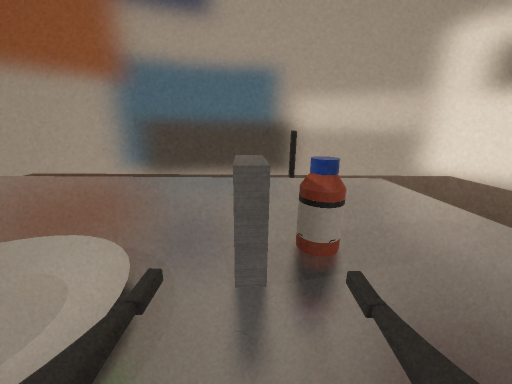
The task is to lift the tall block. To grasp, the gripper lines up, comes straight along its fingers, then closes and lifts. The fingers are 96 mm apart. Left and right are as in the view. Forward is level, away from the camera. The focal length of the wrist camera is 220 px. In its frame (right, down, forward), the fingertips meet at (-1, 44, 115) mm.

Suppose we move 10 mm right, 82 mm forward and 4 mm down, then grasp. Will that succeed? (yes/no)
yes

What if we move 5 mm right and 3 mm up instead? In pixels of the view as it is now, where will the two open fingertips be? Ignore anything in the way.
(171, 269) and (356, 271)

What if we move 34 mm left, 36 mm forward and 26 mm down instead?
(140, 272) and (274, 274)

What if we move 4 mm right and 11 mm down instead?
(173, 292) and (351, 294)
